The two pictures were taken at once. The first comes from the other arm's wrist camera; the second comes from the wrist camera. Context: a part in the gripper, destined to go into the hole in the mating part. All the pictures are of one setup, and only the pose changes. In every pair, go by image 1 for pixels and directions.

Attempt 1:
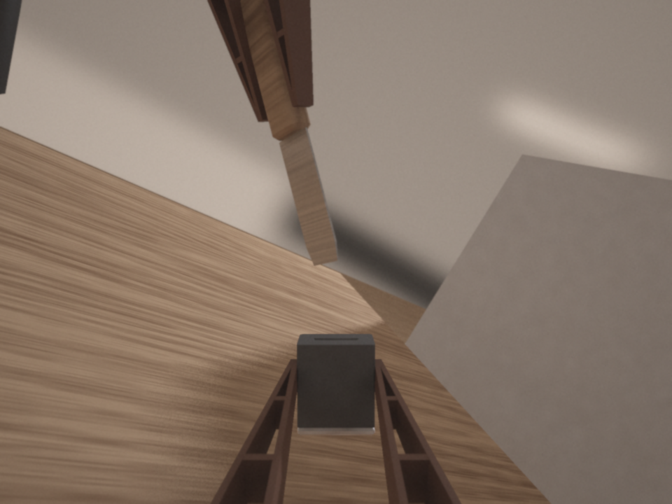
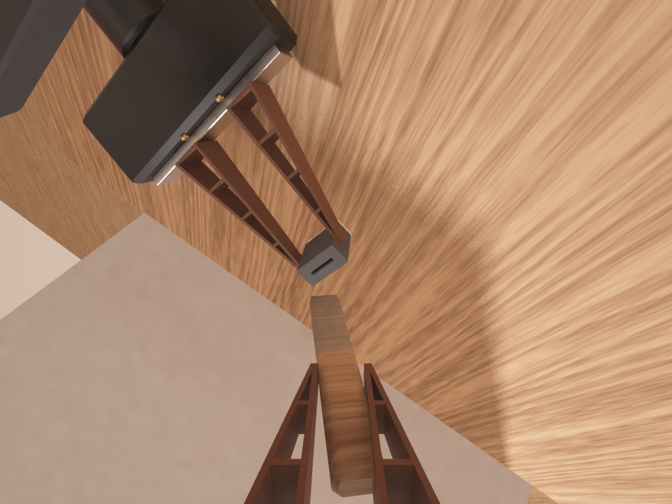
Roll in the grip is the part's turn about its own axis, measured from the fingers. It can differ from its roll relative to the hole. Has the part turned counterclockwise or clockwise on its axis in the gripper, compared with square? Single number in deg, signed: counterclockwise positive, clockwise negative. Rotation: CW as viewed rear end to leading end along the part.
0

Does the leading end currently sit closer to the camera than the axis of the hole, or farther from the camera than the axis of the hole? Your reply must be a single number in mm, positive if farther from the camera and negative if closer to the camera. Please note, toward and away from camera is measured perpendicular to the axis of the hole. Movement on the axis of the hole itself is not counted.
2.6
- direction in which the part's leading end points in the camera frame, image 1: [0.25, 0.97, 0.02]

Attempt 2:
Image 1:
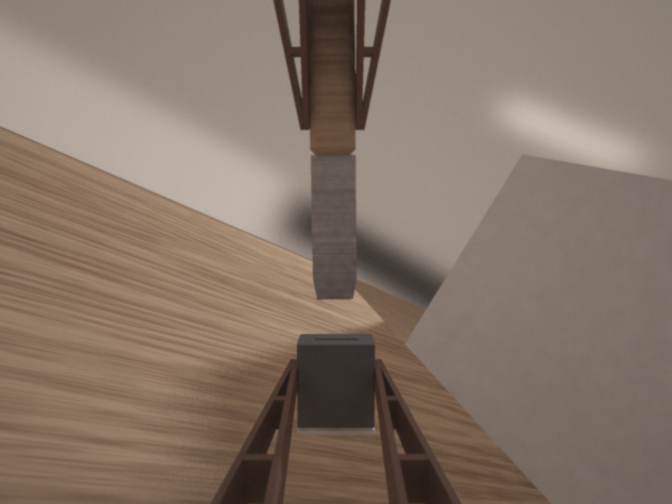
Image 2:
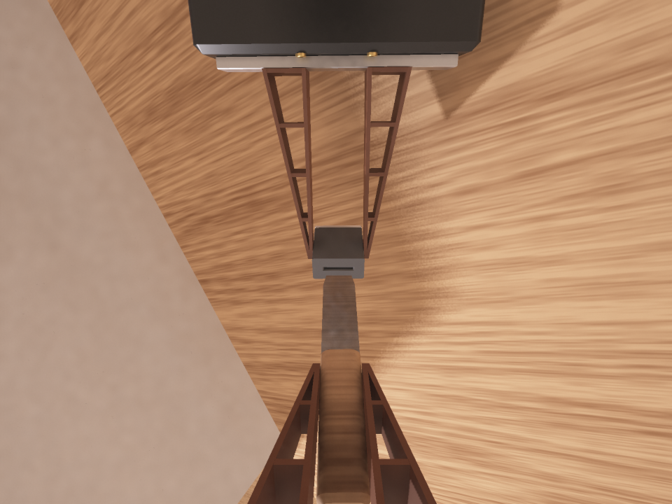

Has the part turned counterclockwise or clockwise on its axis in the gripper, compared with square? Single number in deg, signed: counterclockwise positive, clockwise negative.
0

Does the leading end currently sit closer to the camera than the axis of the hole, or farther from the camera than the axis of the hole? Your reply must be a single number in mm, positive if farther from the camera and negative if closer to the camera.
-9.8
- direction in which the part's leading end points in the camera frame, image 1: [0.01, 1.00, 0.09]

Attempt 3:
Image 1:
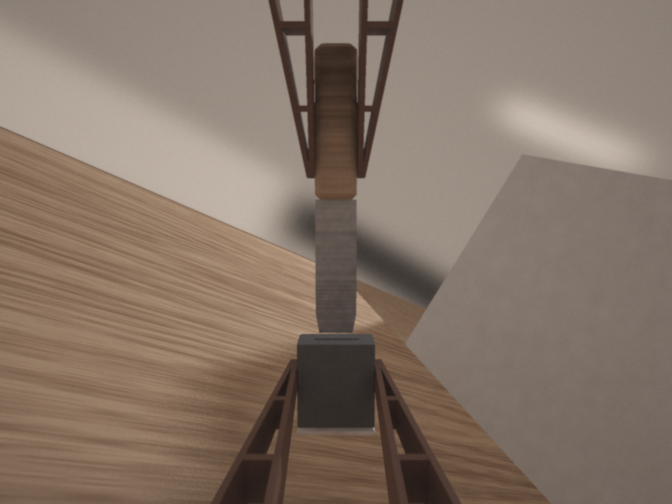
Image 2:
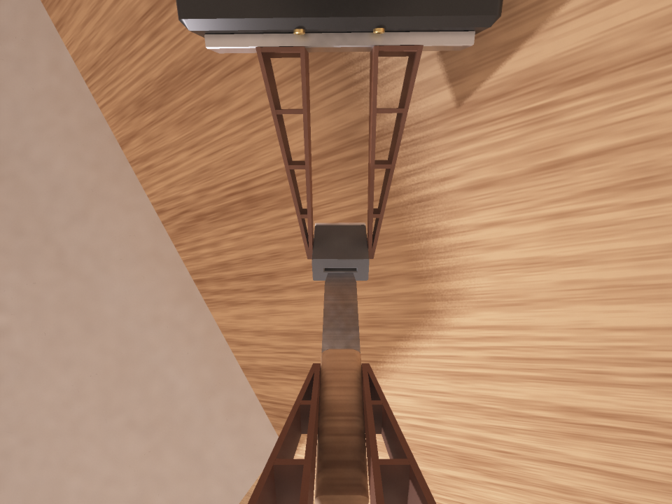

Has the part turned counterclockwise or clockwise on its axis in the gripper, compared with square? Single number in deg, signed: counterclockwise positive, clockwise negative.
0

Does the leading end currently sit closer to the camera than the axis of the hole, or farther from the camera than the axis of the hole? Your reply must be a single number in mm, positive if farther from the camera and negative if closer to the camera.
0.0
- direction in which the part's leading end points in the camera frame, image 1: [0.00, 1.00, 0.06]

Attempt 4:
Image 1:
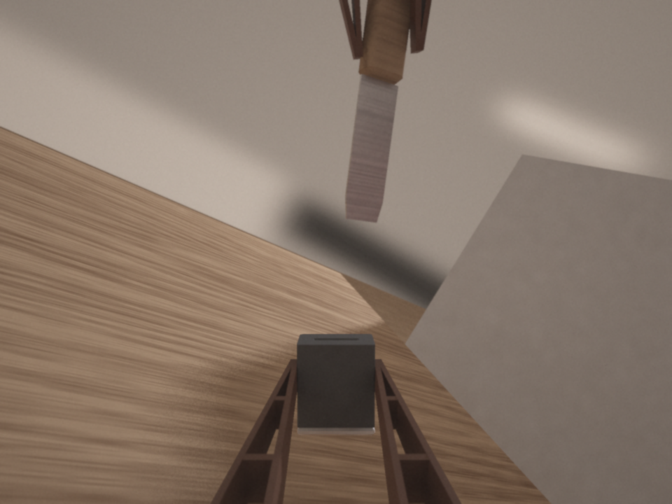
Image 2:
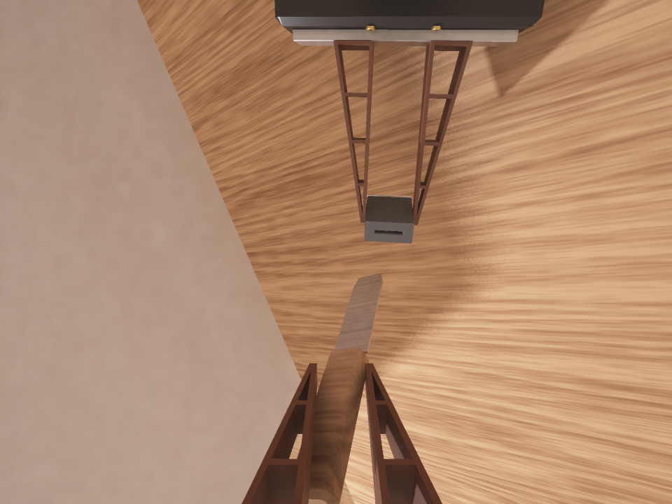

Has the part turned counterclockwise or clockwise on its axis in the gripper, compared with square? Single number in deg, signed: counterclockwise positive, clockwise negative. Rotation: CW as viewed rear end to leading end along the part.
26

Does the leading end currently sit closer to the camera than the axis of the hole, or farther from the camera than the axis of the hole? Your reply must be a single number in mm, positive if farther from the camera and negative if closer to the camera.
-3.0
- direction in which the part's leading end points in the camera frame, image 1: [-0.13, 0.99, 0.07]

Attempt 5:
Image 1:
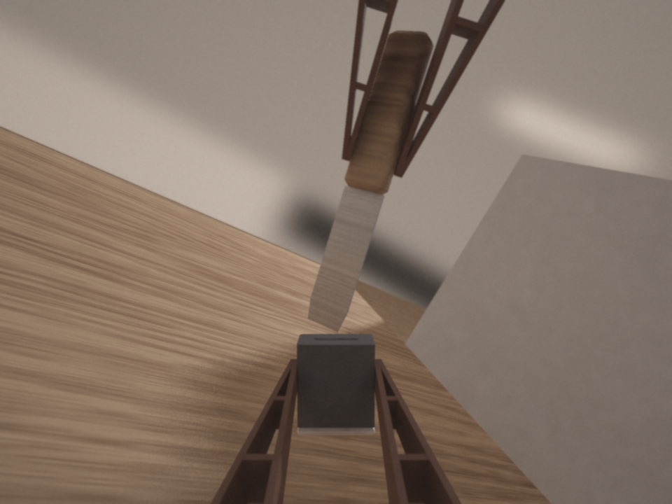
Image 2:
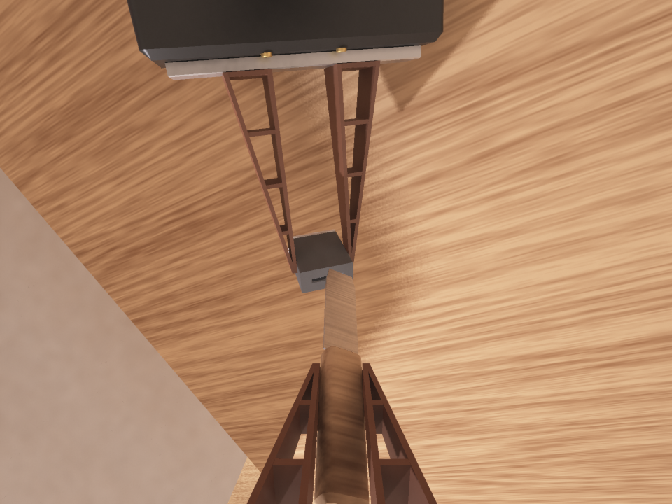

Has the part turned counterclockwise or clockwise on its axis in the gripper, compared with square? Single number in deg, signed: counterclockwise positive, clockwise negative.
-27

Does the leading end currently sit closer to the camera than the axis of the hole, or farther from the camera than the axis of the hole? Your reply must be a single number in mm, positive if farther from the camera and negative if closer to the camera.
-8.3
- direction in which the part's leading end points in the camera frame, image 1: [-0.30, 0.95, 0.06]
